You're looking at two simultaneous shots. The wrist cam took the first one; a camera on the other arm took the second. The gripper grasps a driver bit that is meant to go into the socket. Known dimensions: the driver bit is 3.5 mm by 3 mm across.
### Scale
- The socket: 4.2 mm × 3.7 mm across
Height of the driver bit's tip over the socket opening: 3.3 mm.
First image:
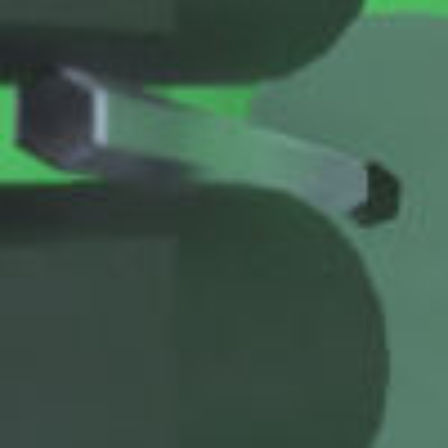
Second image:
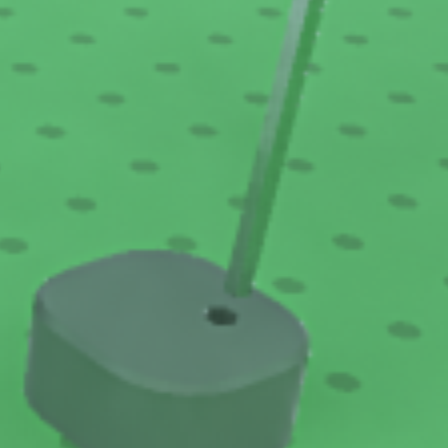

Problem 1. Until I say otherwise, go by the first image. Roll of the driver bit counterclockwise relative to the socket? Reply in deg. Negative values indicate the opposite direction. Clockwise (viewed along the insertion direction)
9
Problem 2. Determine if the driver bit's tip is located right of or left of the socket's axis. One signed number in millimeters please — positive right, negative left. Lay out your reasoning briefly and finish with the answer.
Leading end at (342, 184), socket at (369, 195)
Gap along the axis ≈ 3.3 mm
Pushed straight in, it lands at (353, 181)
Its miss has a component of 16.6 px left
Scale that way ≈ 16.4 px/mm
Offset = 16.6 / 16.4 = 1.0 mm
Answer: -1.0
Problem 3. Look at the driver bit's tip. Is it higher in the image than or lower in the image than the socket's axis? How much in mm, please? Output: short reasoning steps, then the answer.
Leading end at (342, 184), socket at (369, 195)
Gap along the axis ≈ 3.3 mm
Pushed straight in, it lands at (353, 181)
Its miss has a component of 13.8 px up in the image
Scale that way ≈ 16.62 px/mm
Offset = 13.8 / 16.62 = 0.8 mm
Answer: Higher, 0.8 mm
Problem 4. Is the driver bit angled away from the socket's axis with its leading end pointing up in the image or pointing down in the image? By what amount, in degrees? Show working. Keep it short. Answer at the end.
Leading end at (342, 184)
50 mm back along its center line: (133, 135)
If it were straight, that would be at (71, 258)
The difference has a component of 123.9 px up in the image
At about 27.43 px/mm, that's 123.9 / 27.43 = 4.5 mm
Its back end leans asin(4.5 / 50) = 5° that way, so its leading end points down in the image
Answer: Down, 5 degrees
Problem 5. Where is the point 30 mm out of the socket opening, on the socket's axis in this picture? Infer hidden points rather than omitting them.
(250, 233)
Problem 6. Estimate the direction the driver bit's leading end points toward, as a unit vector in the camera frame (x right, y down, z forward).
[0.22, 0.06, 0.97]
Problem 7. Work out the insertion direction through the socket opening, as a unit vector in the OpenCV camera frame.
[0.27, -0.03, 0.96]
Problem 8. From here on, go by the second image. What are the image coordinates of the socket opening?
(220, 315)
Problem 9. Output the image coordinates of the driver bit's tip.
(237, 290)
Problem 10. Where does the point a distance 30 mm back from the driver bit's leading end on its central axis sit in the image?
(296, 49)
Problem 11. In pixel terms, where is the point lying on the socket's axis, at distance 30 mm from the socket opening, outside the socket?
(265, 66)
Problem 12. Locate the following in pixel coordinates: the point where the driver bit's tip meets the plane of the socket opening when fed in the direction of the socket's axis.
(232, 316)
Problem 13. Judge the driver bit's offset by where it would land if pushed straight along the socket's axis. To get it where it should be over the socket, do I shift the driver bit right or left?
left
